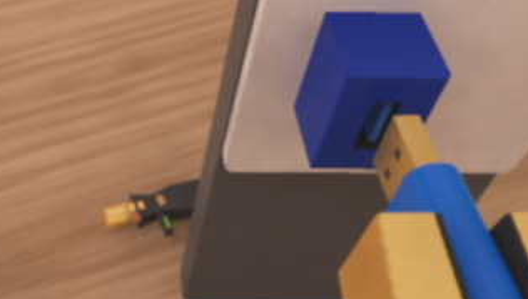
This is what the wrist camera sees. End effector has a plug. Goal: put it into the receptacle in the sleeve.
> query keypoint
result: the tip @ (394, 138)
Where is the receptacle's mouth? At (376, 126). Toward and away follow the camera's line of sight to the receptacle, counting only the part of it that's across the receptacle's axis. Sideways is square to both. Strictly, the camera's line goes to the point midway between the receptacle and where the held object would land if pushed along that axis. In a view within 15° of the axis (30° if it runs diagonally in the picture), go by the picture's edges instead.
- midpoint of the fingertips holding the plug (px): (445, 245)
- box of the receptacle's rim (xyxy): [351, 102, 403, 149]
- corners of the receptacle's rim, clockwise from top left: (373, 102), (403, 102), (379, 149), (351, 149)
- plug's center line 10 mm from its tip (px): (414, 184)
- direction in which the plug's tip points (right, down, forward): [-0.04, -0.75, 0.67]
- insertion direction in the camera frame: [-0.01, -0.75, 0.67]
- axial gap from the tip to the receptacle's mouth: 4.6 mm
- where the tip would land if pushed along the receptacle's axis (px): (387, 118)
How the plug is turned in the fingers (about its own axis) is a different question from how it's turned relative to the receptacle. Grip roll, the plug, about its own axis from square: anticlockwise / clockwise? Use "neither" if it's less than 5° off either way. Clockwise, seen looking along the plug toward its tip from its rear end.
neither
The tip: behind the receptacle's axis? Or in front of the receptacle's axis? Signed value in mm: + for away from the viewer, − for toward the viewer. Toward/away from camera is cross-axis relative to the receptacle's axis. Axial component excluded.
-1.2
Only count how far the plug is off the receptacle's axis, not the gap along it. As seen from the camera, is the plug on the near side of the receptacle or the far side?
near
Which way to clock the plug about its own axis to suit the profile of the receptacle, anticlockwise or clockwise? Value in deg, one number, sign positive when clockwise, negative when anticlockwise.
1.0
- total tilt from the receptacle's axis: 1.6°
